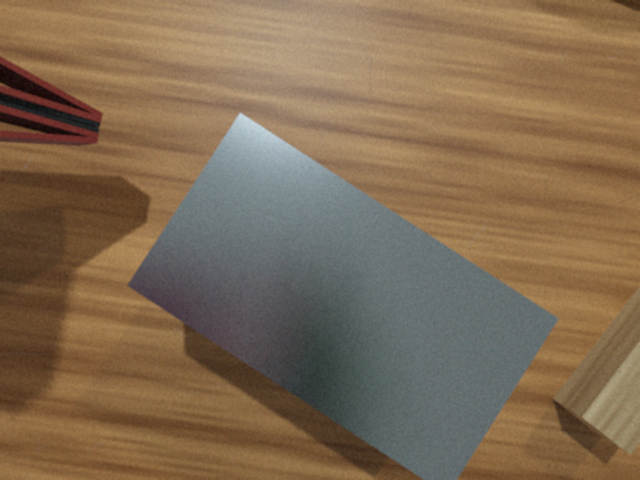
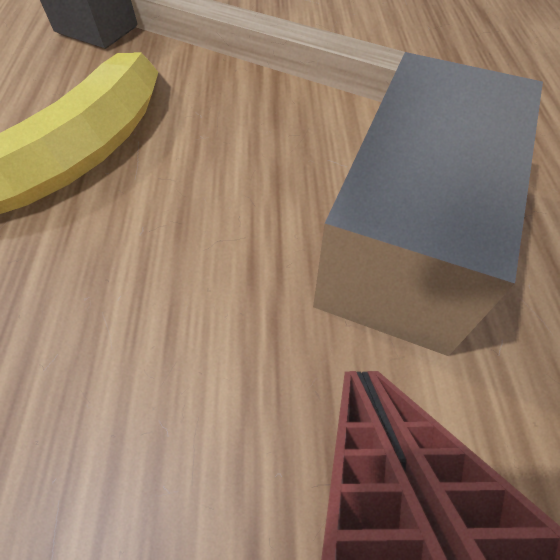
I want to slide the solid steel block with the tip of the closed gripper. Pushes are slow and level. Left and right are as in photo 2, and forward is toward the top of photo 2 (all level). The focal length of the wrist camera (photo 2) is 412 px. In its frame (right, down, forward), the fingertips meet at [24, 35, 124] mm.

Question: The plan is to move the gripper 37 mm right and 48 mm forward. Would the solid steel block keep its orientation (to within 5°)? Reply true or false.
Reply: false
